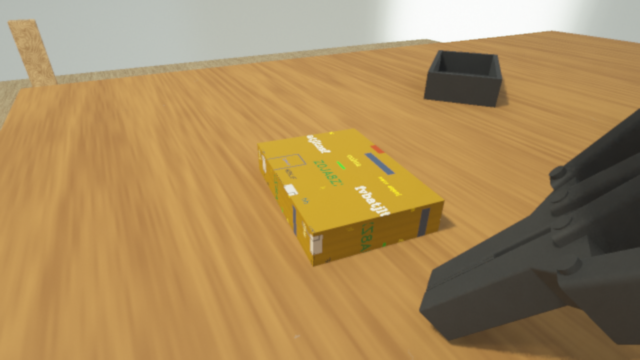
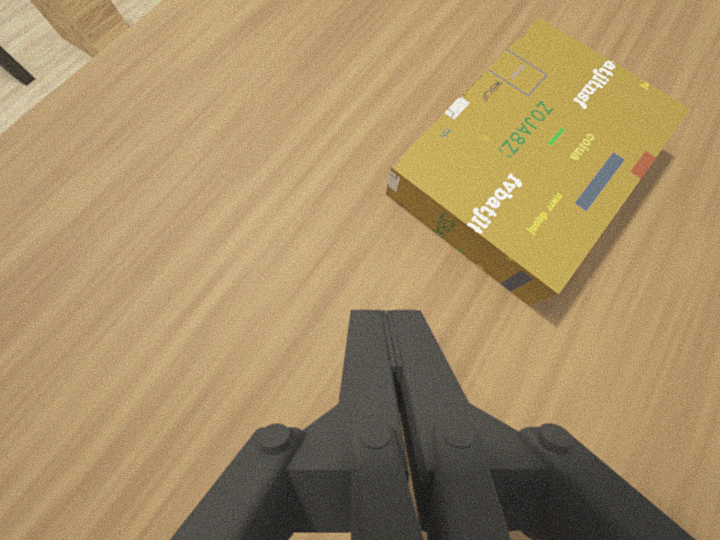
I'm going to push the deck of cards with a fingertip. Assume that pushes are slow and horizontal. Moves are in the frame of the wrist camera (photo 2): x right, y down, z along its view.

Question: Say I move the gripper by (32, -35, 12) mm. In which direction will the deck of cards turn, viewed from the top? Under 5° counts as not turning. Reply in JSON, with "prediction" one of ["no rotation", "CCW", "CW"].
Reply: {"prediction": "no rotation"}

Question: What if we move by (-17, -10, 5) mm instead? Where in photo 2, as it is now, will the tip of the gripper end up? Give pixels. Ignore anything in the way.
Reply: (329, 295)

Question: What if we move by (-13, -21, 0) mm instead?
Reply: (339, 258)
